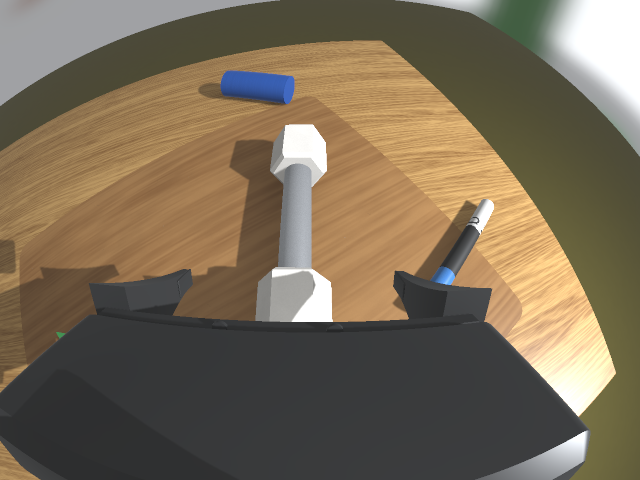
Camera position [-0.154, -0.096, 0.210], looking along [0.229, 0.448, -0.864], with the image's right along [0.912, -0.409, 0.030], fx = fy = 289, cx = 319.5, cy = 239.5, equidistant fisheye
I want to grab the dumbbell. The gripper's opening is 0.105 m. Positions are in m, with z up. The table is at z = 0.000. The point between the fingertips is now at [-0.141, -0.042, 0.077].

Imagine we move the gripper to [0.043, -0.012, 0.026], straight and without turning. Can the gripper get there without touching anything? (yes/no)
yes

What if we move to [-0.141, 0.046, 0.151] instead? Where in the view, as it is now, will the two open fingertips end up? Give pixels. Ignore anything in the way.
[133, 77] and [328, 57]

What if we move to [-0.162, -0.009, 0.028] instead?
[181, 273] and [326, 276]

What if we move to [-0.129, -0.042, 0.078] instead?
[211, 268] and [412, 269]

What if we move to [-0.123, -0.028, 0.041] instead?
[231, 271] and [392, 271]

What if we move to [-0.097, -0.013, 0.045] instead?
[261, 235] and [414, 236]

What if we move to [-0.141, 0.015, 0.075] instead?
[178, 201] and [344, 199]

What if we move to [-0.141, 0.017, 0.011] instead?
[206, 247] and [335, 248]

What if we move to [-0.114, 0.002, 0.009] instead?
[242, 252] and [373, 252]
